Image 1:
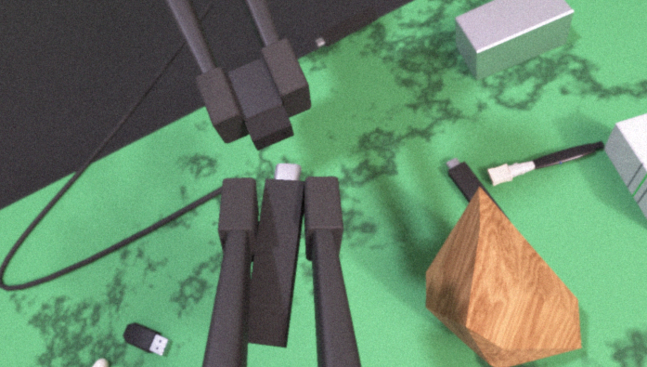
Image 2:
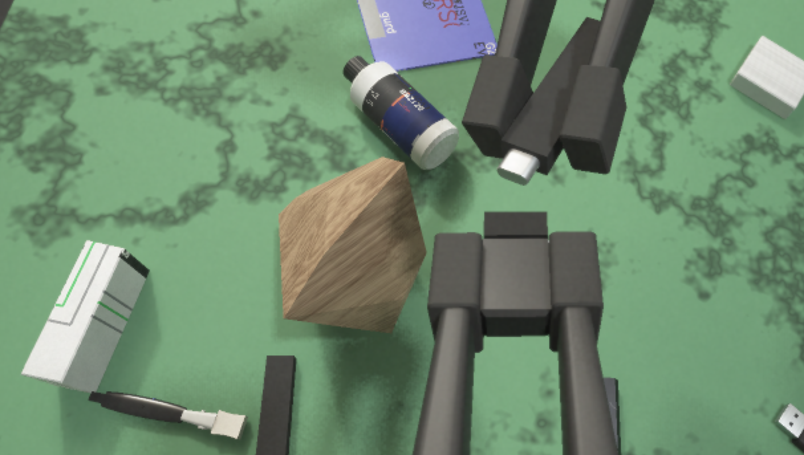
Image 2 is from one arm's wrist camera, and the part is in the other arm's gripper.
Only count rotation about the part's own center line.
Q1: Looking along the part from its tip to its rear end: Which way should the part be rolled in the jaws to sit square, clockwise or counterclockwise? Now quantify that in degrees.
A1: 7° counterclockwise
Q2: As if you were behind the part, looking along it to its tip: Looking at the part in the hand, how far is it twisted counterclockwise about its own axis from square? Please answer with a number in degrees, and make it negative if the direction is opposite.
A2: 7
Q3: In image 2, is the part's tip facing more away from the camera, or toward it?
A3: Toward
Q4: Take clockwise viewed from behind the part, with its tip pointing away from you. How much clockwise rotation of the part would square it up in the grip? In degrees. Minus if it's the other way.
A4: 7
